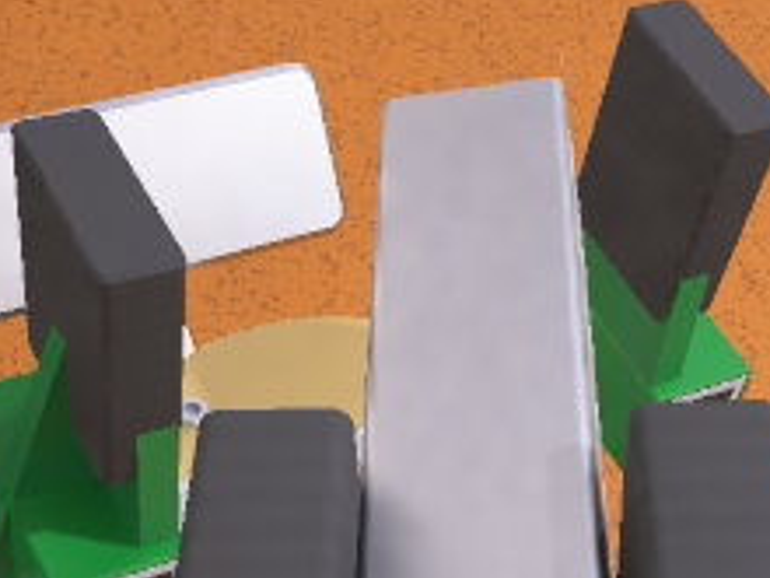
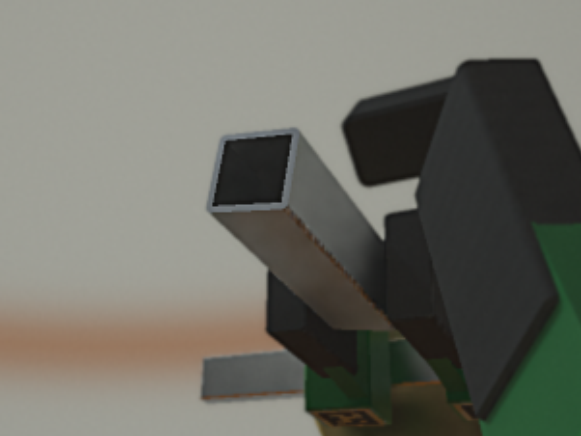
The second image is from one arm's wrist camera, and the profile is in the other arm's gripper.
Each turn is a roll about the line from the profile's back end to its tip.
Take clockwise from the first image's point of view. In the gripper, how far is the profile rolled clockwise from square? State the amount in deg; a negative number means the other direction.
-8
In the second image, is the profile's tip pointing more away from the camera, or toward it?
toward
